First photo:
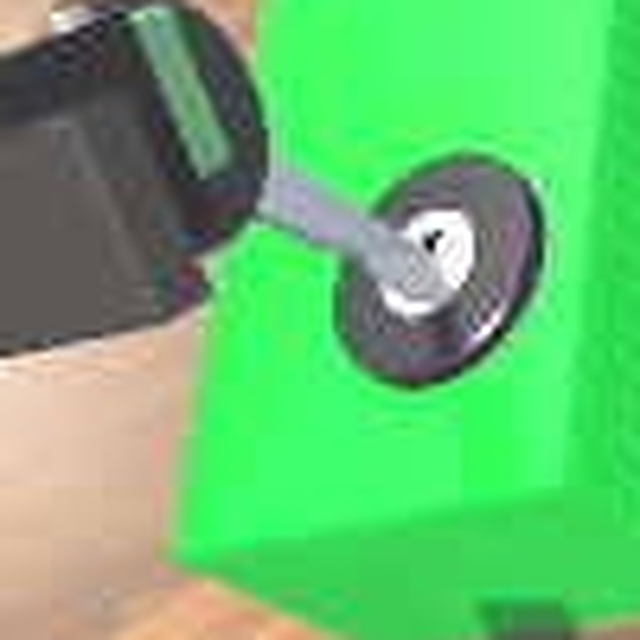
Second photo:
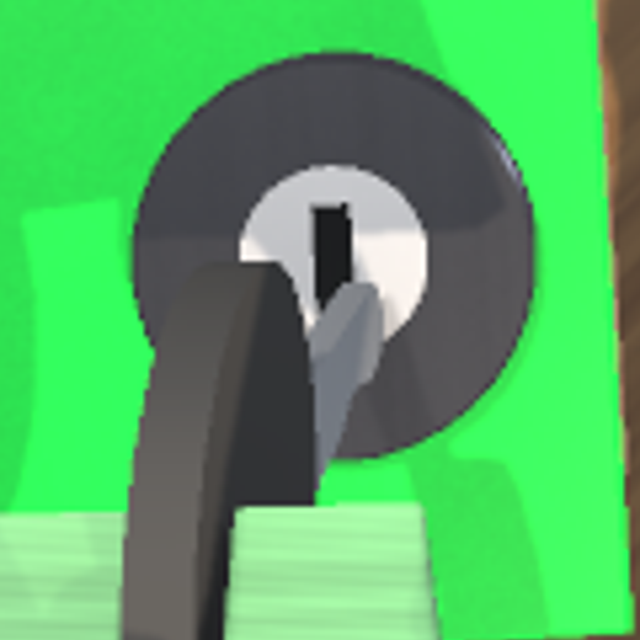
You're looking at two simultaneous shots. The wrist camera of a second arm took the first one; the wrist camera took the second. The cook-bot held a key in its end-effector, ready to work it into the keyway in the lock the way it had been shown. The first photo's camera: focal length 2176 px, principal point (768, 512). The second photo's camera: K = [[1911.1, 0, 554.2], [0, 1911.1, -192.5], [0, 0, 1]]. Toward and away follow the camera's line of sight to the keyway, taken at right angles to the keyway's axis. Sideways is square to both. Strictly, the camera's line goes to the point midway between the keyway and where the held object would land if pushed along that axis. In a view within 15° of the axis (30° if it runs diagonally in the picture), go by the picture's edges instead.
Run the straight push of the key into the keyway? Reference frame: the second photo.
Not yet. Tilt the key's tail end 5 degrees to the right, pivoting on its leading end. Turn it 2 degrees anticlockwise, as seen from its tail end. Shift the key 2.4 mm to the left and 4.3 mm toward the top of the picture. Then guide it straight in.
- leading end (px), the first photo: (436, 292)
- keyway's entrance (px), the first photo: (427, 262)
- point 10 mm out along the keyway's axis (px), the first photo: (370, 222)
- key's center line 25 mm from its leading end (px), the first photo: (271, 193)
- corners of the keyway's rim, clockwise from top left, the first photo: (422, 234), (441, 229), (433, 291), (414, 295)
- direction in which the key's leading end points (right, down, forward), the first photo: [0.57, 0.34, 0.75]
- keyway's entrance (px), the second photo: (333, 260)
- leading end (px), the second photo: (367, 322)
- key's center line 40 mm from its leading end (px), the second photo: (236, 540)
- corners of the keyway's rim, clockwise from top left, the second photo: (310, 205), (349, 203), (356, 315), (317, 317)
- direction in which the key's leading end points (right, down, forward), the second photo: [0.07, 0.00, 1.00]
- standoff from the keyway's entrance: 0.2 mm
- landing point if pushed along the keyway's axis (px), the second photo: (368, 322)
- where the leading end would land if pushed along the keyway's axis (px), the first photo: (438, 293)
